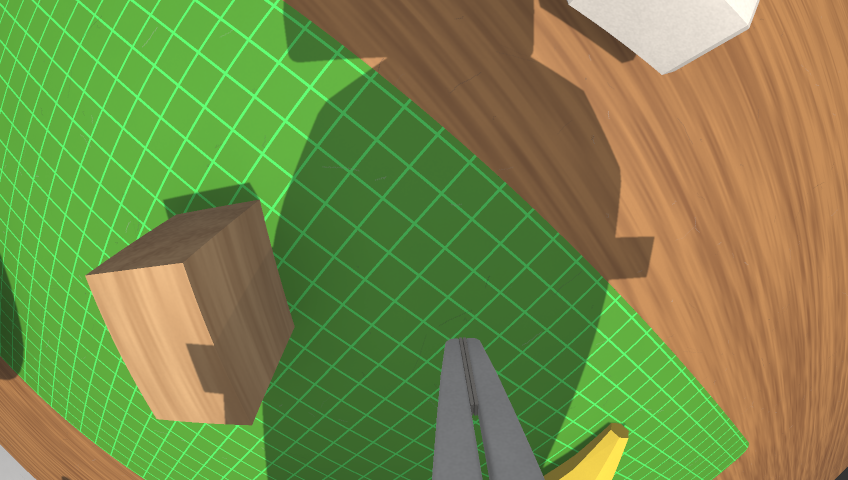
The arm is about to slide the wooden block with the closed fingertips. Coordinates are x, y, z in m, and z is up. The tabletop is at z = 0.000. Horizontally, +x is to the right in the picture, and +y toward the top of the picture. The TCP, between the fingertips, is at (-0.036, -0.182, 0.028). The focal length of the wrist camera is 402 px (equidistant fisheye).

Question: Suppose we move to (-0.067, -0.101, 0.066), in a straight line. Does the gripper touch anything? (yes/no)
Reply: no

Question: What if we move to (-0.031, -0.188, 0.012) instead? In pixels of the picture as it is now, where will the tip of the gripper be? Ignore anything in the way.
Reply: (473, 329)
